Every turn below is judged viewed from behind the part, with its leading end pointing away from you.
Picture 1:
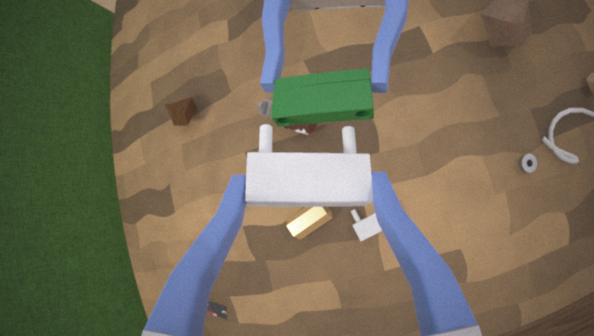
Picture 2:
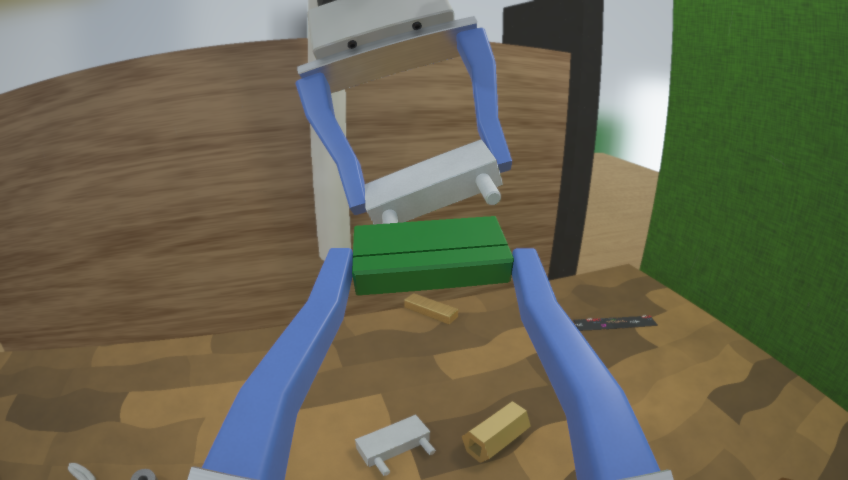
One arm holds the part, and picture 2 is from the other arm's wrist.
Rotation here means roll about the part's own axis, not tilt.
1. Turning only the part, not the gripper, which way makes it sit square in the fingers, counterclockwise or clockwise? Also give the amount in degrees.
Counterclockwise, 5.6°
